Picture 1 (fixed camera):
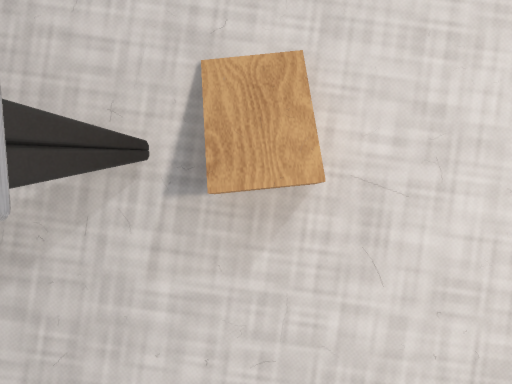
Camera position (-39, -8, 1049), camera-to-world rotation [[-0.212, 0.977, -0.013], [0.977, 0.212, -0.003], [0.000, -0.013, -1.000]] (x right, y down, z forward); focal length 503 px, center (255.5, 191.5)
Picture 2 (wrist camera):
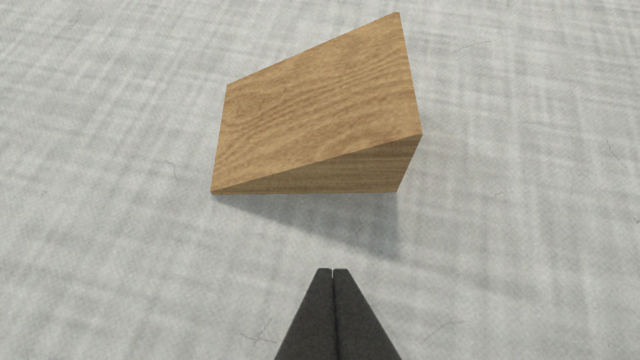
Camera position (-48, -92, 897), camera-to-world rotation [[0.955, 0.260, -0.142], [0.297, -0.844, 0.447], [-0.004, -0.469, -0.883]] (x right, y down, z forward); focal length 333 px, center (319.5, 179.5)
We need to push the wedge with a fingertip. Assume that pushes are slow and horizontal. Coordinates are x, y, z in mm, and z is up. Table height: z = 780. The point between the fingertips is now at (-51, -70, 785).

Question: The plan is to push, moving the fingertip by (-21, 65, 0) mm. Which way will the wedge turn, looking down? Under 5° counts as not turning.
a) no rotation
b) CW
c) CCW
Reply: a

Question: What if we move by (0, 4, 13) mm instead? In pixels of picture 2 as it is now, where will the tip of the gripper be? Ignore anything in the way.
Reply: (337, 259)

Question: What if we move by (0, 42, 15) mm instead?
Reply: (368, 151)
